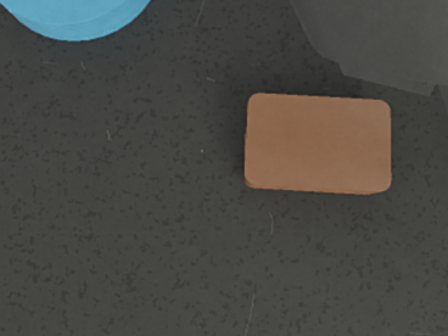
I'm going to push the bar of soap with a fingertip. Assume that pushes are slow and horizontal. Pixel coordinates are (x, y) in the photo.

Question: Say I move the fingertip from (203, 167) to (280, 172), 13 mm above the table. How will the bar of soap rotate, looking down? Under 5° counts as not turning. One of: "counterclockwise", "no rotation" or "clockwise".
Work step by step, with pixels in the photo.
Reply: In the photo, it goes mostly right.
The center of mass is at (314, 145).
The push's line passes below the center of mass.
Pushing right, below the center of mass, turns it counterclockwise.
Answer: counterclockwise
